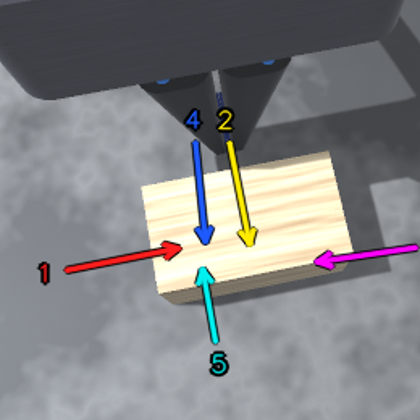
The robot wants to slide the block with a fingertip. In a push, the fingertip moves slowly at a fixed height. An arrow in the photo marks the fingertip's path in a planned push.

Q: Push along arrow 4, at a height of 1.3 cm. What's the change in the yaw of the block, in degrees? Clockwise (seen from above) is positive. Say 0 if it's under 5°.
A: -29
